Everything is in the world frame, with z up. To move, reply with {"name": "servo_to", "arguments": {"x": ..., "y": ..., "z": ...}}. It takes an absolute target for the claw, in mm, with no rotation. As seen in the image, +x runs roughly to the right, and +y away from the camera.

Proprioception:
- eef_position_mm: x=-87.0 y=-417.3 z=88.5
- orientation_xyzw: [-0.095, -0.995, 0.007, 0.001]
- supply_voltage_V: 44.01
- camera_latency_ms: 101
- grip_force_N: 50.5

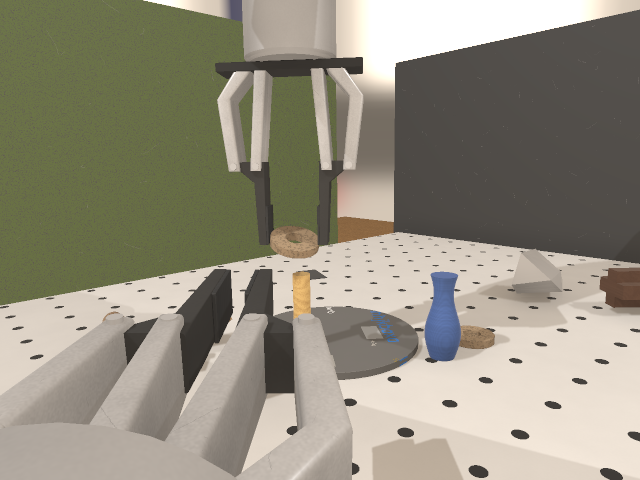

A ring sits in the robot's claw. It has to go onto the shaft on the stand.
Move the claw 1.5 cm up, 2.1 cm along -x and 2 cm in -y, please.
{"name": "servo_to", "arguments": {"x": -108.0, "y": -437.3, "z": 103.5}}
